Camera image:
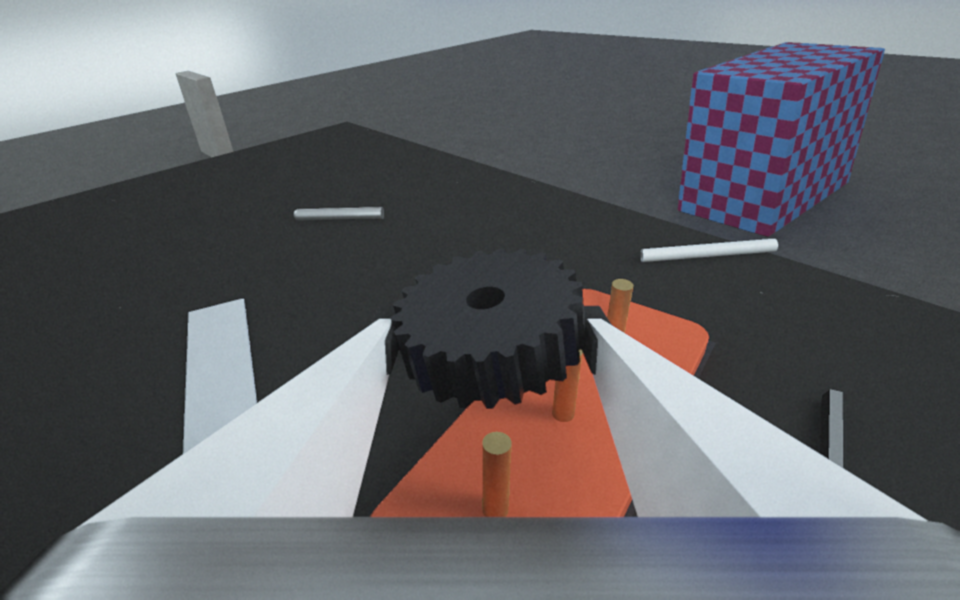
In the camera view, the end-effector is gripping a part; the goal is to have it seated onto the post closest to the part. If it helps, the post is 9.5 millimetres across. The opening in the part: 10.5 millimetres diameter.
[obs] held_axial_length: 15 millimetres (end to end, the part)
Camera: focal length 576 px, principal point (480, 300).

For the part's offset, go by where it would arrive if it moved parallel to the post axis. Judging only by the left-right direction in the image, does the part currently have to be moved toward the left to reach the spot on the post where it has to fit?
No

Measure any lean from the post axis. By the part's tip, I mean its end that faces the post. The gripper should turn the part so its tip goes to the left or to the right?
So the tip goes to the left.

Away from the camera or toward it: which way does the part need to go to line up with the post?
away

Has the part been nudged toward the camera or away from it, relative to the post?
Toward it
